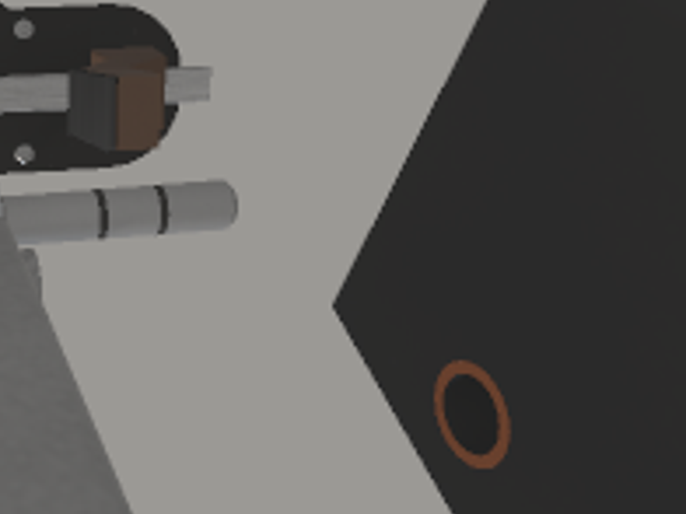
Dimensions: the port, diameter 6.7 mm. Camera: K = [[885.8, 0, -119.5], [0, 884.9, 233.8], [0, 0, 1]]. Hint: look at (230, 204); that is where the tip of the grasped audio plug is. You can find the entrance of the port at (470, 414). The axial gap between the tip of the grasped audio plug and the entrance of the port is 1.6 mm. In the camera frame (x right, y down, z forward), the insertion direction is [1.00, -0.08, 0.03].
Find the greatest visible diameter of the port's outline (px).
85 px
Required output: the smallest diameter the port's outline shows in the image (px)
52 px
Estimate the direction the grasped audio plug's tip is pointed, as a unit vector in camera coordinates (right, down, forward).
[1.00, -0.08, 0.01]
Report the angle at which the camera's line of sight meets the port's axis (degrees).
56°
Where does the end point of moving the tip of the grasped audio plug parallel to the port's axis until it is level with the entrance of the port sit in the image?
(243, 203)
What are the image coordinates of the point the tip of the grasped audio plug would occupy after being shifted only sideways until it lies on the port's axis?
(451, 415)
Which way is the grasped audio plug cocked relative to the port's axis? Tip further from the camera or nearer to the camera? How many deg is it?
Nearer, 1°
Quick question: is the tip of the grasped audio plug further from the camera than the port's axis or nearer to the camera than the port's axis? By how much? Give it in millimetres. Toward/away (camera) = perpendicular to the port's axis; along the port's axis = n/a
Further, 36.8 mm
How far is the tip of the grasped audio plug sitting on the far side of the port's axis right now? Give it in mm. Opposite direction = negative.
+36.8
